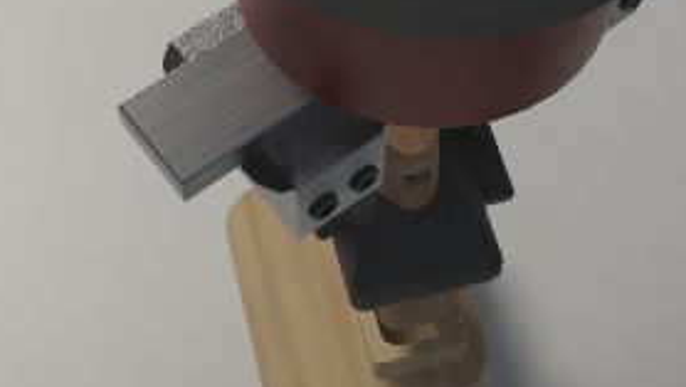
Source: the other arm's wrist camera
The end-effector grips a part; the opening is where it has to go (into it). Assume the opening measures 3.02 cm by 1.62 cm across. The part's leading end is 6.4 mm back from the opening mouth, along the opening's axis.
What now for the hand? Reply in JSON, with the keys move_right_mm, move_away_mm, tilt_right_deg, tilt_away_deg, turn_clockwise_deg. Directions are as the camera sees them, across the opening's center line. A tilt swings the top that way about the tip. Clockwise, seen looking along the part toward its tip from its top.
{"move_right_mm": 0.2, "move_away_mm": 0.1, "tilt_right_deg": 0, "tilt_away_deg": 0, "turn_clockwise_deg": 0}
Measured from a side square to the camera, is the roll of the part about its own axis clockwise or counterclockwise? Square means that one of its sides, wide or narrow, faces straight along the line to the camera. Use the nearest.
counterclockwise
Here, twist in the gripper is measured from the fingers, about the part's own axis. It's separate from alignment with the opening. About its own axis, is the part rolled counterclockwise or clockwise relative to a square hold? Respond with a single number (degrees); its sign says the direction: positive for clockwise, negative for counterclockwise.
24.3
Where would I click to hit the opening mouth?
(401, 286)
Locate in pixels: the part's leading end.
(400, 274)
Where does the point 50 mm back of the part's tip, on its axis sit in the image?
(396, 156)
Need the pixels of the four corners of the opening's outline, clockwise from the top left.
(354, 242), (417, 227), (450, 333), (384, 349)
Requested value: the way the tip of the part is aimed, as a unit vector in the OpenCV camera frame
[0.02, 0.46, 0.89]
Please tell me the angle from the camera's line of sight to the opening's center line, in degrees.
28.0 degrees
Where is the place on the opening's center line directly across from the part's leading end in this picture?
(401, 274)
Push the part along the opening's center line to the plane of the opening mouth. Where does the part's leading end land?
(400, 287)
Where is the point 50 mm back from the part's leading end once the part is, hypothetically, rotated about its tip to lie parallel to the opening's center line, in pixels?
(397, 156)
